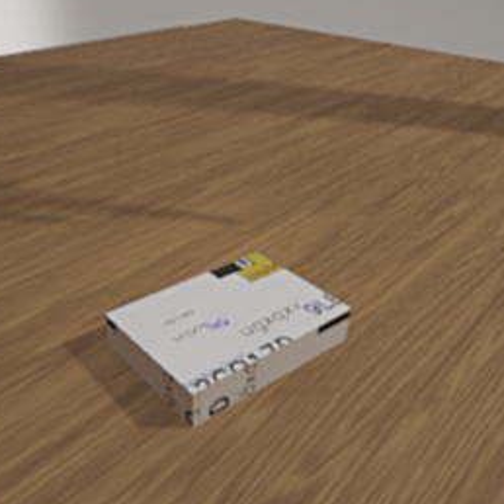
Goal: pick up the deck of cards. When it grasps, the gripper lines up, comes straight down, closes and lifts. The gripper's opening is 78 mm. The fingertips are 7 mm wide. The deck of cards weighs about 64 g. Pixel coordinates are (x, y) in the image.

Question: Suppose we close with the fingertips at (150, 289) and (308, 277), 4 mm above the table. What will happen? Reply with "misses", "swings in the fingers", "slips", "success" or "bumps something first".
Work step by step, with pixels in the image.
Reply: Way in: clear.
The fingers overlap it by 13 mm from their tips.
They meet a corner or a slope.
That's too steep for friction to hold.
Answer: slips
